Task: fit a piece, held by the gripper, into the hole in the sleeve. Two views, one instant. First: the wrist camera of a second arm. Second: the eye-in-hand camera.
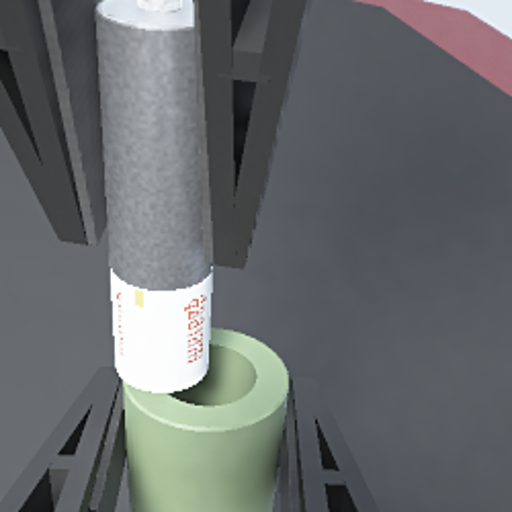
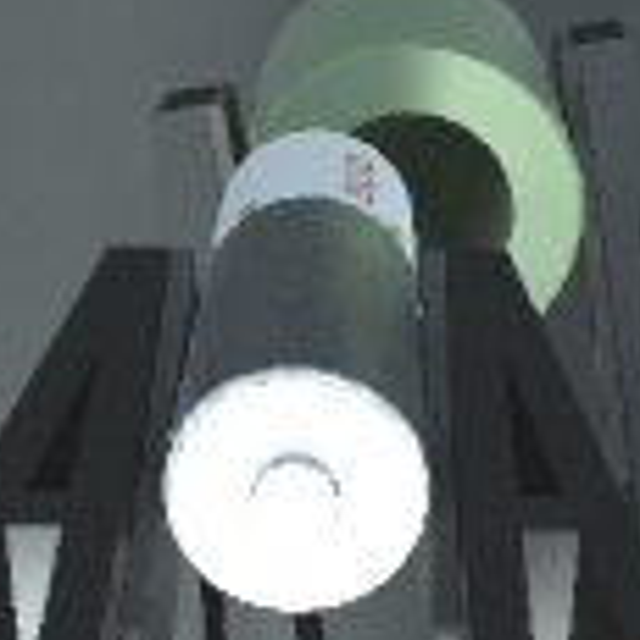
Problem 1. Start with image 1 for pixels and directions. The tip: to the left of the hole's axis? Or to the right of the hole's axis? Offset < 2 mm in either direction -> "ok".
Left

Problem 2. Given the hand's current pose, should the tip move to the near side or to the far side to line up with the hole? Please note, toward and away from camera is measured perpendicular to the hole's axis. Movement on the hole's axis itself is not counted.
Near side

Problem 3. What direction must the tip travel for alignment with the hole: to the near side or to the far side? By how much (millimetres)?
Near side, 1 mm

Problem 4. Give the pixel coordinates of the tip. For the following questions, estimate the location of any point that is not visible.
(162, 365)

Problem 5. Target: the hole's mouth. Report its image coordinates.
(206, 373)

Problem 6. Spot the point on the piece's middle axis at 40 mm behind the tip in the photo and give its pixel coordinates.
(160, 100)

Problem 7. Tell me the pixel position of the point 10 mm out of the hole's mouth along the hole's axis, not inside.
(208, 319)

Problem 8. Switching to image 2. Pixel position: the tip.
(316, 222)

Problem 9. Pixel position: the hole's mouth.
(409, 213)

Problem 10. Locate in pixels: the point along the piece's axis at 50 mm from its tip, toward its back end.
(295, 494)

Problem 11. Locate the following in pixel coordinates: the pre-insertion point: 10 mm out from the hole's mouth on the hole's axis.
(412, 254)

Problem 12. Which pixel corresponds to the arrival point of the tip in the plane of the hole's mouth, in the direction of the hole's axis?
(316, 219)

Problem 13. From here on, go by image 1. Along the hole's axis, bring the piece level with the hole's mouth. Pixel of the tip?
(162, 368)
